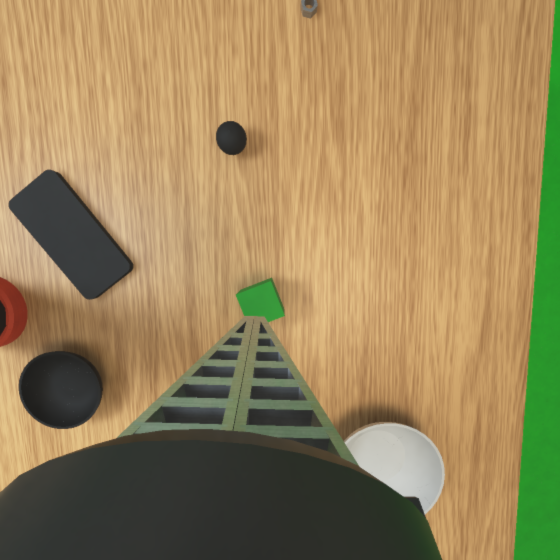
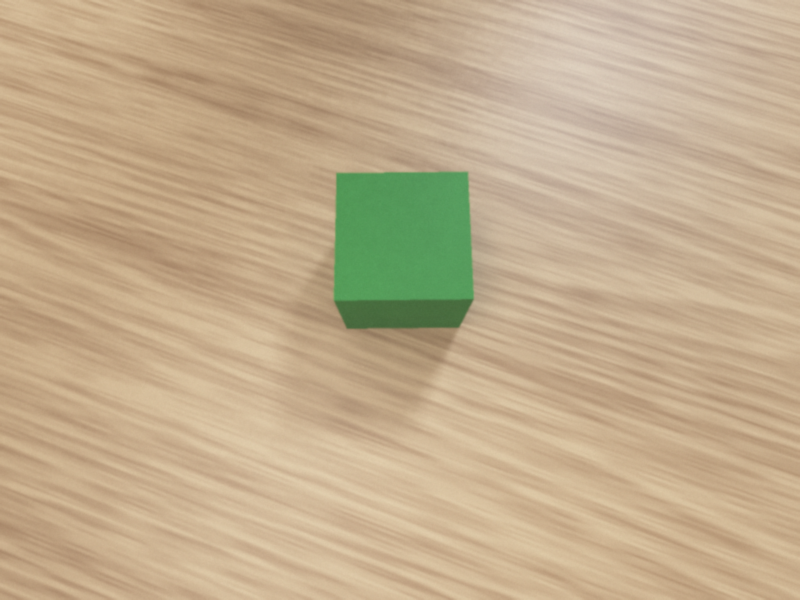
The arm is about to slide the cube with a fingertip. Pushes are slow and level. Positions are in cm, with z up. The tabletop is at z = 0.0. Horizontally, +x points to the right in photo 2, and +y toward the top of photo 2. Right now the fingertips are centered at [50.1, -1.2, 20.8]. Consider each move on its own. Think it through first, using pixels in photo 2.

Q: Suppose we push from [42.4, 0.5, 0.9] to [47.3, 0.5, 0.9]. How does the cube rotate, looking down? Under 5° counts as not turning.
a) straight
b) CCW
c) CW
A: Center of mass: [402, 256]
Path: [238, 265] to [376, 267]
The line of the push goes through the center of mass.
That leaves almost no lever to turn it.
Answer: a

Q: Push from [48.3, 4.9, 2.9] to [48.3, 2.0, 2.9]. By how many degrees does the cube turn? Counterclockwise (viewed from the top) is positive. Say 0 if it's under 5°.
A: Center of mass: [402, 256]
Path: [402, 125] to [403, 203]
The line of the push goes through the center of mass.
That leaves almost no lever to turn it.
Answer: 0
